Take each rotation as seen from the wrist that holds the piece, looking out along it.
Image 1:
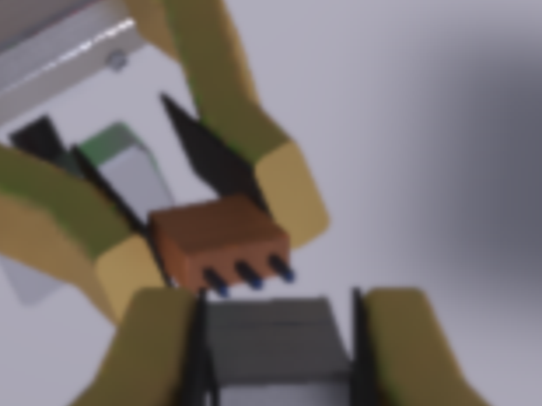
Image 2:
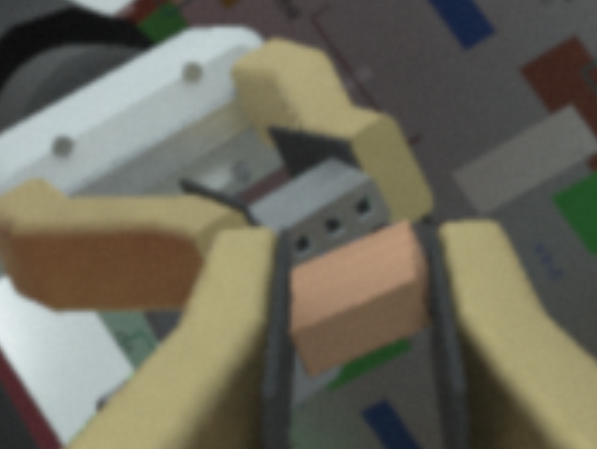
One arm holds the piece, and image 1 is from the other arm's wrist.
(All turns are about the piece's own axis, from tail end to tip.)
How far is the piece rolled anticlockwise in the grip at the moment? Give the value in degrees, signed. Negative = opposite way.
+22
